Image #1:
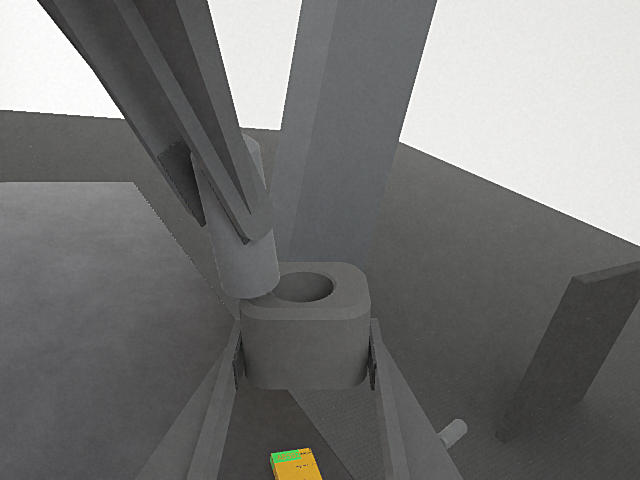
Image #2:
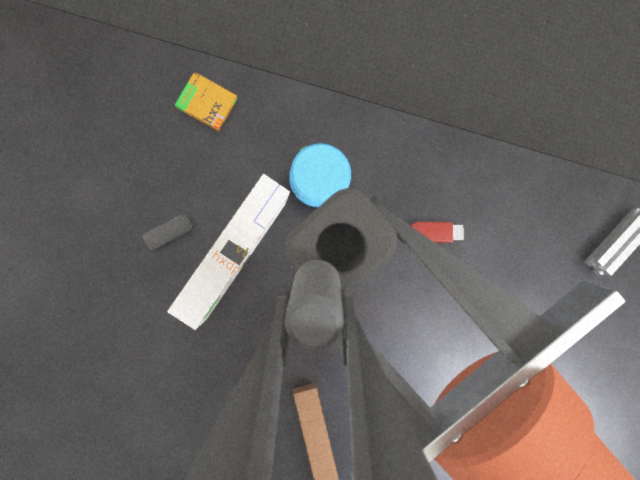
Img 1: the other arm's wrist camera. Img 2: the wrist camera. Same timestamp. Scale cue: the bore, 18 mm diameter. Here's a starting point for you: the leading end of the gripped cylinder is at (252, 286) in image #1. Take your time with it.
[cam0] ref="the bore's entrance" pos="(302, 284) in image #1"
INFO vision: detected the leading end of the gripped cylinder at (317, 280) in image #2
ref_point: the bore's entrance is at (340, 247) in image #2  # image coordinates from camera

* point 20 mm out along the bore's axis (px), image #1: (301, 219)
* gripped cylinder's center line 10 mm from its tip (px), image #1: (246, 256)
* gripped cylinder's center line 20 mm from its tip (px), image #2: (315, 298)
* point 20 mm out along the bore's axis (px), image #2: (342, 254)
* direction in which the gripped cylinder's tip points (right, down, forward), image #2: [0.01, -0.22, 0.98]
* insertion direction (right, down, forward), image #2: [0.02, -0.09, 1.00]
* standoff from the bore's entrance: 1 mm
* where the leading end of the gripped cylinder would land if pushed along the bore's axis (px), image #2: (317, 279)
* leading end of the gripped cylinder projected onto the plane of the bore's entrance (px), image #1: (252, 289)
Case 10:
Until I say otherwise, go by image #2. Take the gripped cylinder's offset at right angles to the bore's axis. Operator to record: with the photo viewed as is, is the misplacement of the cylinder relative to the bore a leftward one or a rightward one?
Leftward
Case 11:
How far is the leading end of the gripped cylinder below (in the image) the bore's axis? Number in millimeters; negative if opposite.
+11
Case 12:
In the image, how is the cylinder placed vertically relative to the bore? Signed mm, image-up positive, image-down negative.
-11 mm
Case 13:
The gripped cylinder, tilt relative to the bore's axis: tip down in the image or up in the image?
up
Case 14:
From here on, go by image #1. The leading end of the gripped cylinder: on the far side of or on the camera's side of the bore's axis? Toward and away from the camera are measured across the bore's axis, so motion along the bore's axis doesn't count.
camera's side
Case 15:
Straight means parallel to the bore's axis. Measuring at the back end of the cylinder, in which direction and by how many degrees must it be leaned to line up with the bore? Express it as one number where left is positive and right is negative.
-5.4°
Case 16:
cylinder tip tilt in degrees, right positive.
5.4
